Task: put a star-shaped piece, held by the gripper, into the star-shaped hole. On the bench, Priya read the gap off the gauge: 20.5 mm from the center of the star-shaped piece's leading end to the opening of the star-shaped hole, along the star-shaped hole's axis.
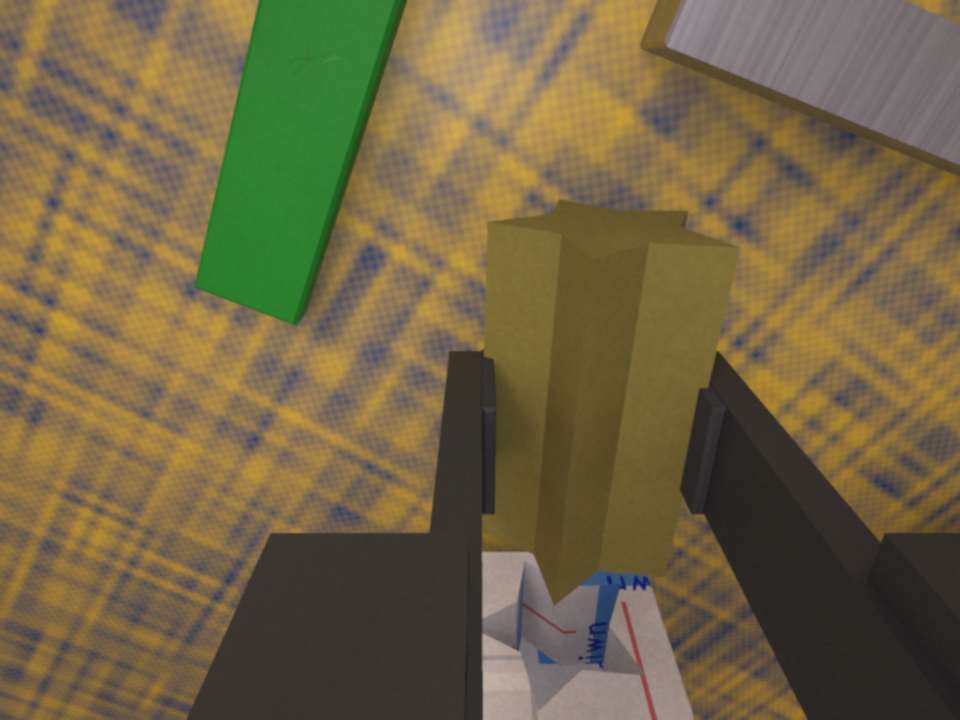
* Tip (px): (573, 532)
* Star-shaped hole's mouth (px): (559, 625)
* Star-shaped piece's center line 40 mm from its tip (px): (602, 296)
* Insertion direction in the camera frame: [0.00, 0.89, 0.45]
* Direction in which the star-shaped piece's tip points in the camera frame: [-0.02, 0.89, 0.45]
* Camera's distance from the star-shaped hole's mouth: 11.3 cm
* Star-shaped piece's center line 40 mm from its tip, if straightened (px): (595, 296)
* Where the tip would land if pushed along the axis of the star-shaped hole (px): (564, 621)
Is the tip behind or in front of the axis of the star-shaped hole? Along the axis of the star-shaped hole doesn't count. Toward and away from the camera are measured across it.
Behind
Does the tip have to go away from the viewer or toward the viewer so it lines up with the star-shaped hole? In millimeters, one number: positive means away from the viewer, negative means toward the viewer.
-1.2
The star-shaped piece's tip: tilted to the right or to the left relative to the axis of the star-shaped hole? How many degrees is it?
Left, 1°
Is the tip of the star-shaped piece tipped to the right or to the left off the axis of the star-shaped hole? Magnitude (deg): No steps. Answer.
Left, 1°
